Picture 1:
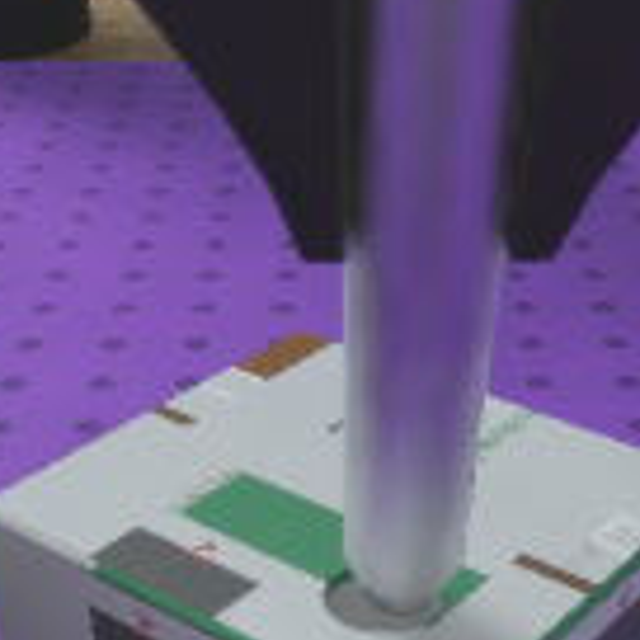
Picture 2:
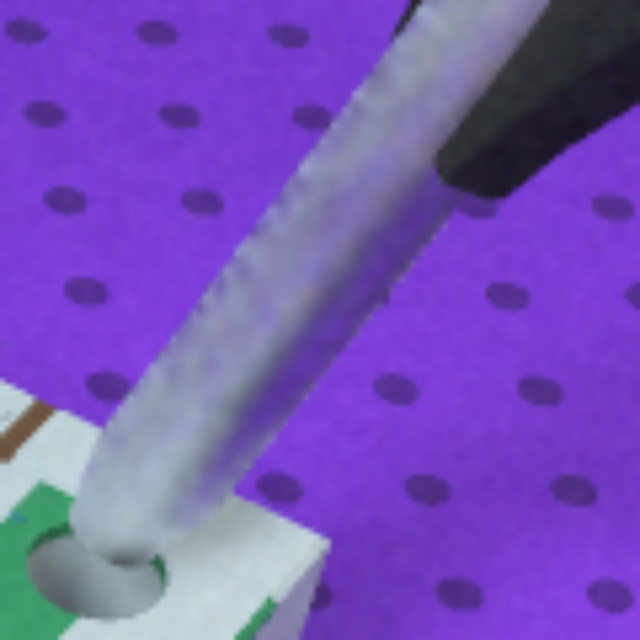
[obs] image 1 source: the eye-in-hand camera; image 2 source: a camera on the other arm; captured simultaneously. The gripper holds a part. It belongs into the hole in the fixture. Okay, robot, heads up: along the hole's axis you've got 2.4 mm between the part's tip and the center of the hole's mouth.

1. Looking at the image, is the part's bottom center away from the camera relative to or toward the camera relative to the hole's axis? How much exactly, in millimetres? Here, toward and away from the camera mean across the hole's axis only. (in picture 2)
Away, 1.9 mm
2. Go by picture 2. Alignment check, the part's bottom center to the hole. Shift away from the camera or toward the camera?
Toward
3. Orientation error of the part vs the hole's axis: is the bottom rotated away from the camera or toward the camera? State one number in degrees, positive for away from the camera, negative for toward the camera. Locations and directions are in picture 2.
-8
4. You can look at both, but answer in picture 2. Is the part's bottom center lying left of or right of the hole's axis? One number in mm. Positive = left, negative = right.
-0.3
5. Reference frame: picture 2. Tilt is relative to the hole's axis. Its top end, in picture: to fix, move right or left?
left
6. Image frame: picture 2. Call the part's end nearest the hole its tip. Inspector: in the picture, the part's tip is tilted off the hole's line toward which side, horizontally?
Left
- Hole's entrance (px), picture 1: (382, 596)
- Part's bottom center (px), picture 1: (401, 581)
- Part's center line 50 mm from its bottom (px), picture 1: (429, 158)
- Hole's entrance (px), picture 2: (96, 570)
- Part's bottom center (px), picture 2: (109, 533)
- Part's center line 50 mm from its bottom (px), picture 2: (482, 52)
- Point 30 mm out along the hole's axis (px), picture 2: (172, 279)
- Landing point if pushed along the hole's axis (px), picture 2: (104, 555)
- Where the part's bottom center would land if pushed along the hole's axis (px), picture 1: (401, 602)
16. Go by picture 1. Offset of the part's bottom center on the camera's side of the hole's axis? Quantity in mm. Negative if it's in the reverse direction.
0.8
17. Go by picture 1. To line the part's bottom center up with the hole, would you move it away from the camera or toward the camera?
Away
